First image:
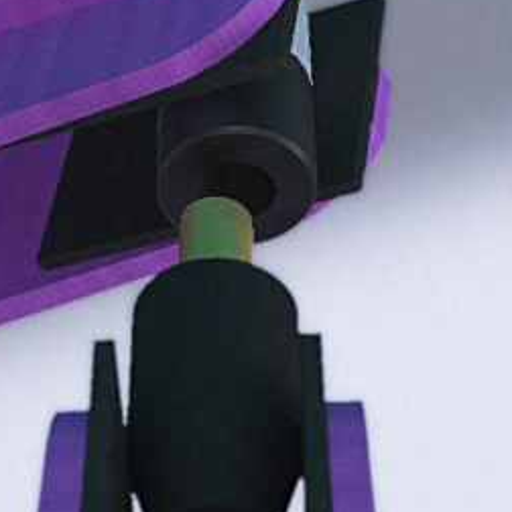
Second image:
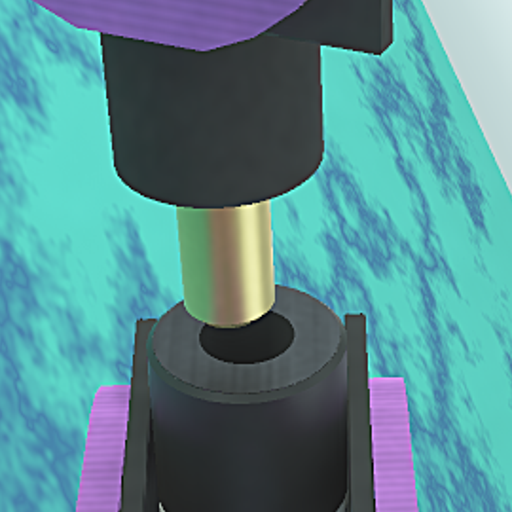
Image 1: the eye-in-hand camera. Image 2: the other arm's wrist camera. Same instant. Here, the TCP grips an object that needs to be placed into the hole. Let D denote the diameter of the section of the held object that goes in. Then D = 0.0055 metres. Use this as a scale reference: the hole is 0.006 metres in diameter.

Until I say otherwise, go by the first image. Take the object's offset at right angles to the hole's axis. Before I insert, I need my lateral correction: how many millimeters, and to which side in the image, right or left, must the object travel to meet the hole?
1.7 mm, right
